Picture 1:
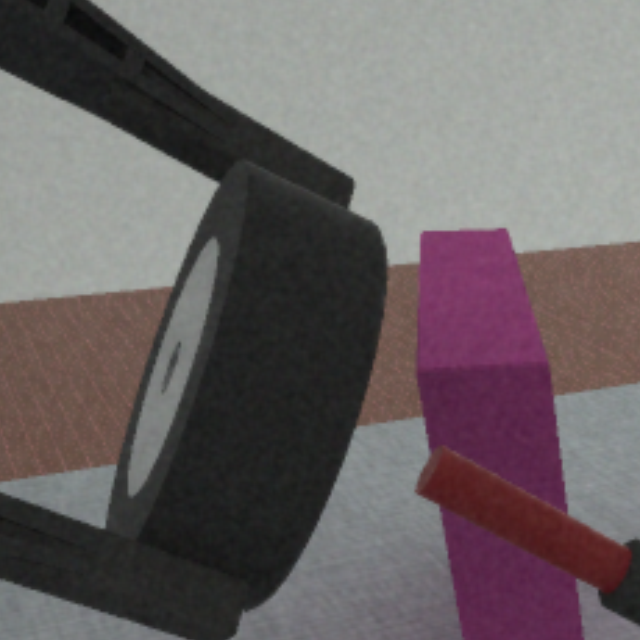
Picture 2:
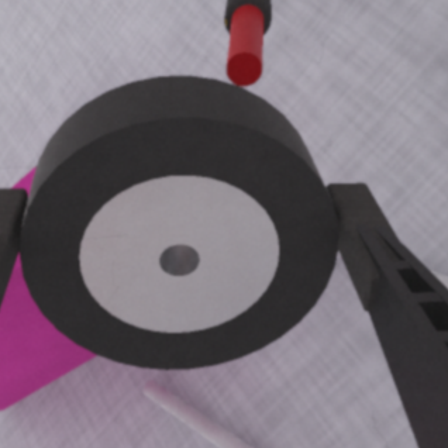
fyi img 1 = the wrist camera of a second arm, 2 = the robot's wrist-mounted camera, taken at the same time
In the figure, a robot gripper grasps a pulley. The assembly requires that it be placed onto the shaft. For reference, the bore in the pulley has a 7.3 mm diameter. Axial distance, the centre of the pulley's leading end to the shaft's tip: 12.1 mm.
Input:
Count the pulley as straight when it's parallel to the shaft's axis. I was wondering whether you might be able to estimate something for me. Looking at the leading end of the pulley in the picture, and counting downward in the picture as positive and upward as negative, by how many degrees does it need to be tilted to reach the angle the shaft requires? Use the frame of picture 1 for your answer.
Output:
+8°
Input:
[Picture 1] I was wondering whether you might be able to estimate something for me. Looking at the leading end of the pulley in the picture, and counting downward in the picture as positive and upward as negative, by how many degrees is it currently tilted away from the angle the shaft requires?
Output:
-8°
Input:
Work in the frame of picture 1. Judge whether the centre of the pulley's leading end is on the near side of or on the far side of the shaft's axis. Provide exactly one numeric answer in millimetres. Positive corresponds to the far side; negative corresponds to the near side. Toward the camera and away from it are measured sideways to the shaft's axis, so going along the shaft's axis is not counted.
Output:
27
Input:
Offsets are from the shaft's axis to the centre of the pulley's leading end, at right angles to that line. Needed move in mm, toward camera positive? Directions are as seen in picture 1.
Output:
27 mm
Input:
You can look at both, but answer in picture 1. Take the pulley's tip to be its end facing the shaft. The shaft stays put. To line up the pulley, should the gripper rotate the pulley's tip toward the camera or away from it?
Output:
Rotate the tip 6° toward the camera.
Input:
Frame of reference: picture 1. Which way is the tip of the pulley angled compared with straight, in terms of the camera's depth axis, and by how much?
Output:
Away from the camera, 6°
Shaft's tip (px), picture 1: [428, 469]
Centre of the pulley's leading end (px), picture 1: [307, 418]
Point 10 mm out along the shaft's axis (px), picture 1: [352, 427]
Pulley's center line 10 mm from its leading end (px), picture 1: [230, 389]
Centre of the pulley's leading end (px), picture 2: [173, 206]
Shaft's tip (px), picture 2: [244, 69]
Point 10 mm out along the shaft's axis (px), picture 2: [242, 92]
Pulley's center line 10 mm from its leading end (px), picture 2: [176, 236]
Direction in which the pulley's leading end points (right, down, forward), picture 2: [-0.02, -0.56, 0.83]
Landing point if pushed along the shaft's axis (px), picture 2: [180, 174]
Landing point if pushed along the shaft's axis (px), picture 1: [390, 463]
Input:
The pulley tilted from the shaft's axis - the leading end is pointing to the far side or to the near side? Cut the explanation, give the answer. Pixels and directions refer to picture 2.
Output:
Far side
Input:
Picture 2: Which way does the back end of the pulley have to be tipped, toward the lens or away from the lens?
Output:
Away from the lens
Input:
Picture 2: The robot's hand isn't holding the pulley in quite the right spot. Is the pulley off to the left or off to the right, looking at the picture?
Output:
It's off to the left.
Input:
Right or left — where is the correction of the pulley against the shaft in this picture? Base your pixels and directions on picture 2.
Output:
Right
